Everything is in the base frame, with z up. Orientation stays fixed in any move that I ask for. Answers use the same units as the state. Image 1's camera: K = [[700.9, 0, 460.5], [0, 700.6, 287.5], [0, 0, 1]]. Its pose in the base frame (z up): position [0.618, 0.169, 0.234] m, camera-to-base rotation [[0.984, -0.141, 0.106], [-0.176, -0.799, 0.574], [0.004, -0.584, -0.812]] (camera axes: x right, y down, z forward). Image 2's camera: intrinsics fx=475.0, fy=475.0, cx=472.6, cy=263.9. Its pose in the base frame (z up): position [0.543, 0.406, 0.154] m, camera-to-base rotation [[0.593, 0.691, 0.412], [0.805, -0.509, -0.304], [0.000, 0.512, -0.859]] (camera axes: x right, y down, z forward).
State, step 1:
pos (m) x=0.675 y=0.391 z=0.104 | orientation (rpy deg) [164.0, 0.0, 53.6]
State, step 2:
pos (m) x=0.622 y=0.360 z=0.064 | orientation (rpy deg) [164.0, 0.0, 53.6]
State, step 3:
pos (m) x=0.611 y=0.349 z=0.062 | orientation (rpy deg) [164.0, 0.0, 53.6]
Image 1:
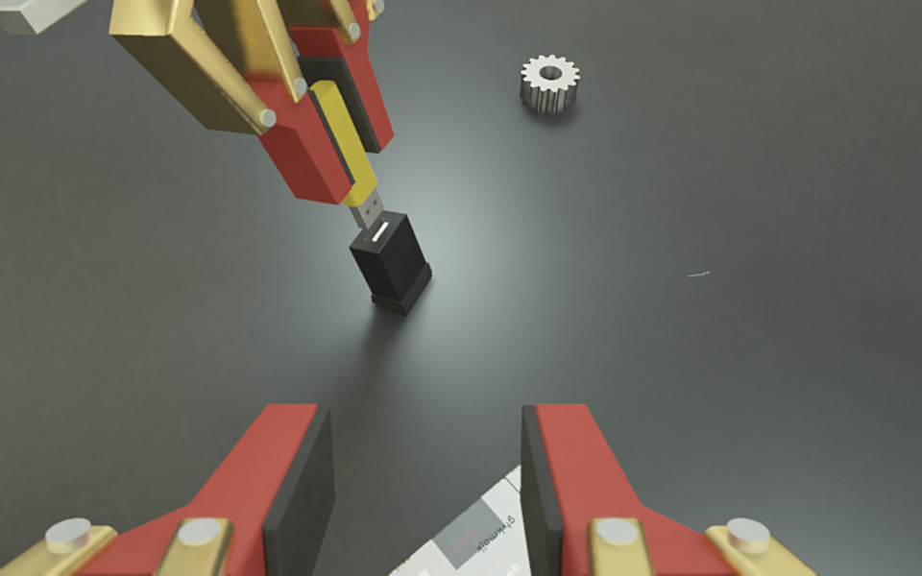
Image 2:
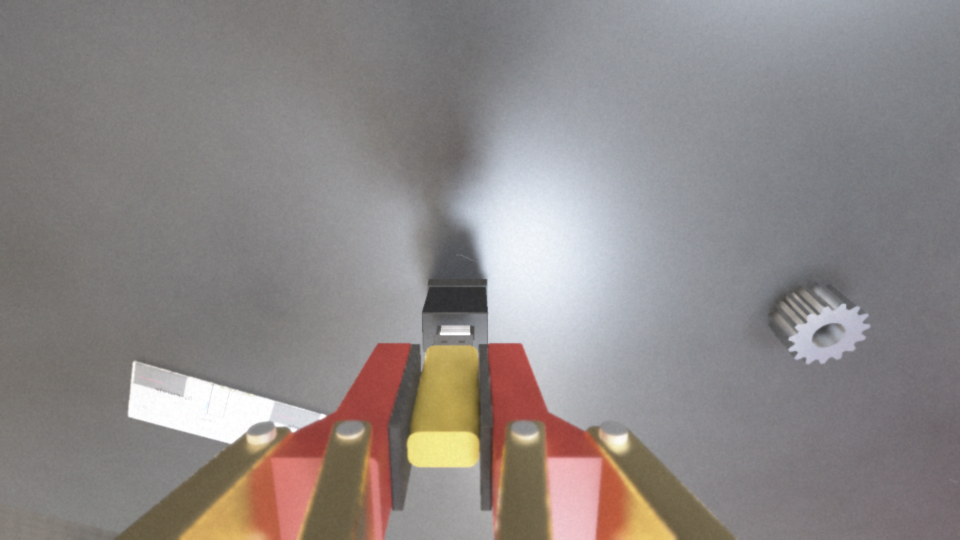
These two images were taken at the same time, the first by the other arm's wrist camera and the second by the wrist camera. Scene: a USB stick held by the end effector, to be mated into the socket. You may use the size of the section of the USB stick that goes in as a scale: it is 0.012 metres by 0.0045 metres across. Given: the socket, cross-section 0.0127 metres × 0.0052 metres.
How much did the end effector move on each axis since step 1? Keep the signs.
x=-0.064 y=-0.042 z=-0.042

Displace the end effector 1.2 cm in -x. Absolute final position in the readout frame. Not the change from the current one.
x=0.599 y=0.349 z=0.062
